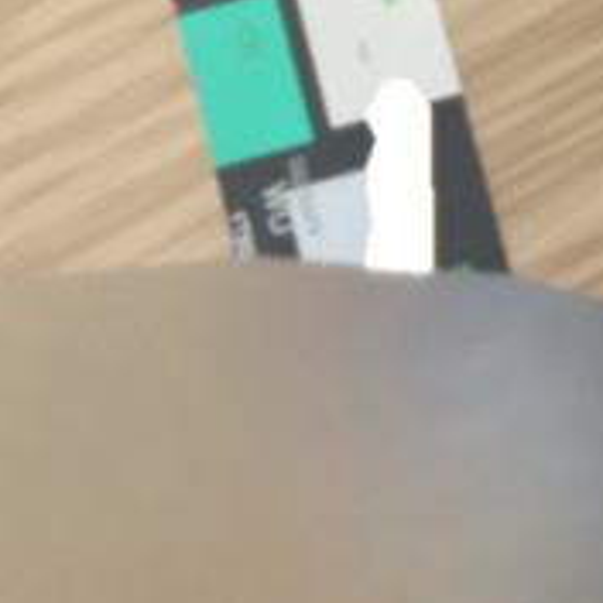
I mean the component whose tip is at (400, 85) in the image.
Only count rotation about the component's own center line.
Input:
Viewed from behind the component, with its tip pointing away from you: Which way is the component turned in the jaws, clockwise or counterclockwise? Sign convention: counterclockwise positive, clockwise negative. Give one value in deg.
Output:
16
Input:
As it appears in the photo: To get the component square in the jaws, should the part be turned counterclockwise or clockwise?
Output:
clockwise
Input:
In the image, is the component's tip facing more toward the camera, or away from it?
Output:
away
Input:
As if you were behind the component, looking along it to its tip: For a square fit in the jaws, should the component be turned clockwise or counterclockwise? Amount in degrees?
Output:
clockwise, 16°
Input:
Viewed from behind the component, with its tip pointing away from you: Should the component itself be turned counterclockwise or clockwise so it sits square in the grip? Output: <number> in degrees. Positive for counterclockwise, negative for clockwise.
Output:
-16
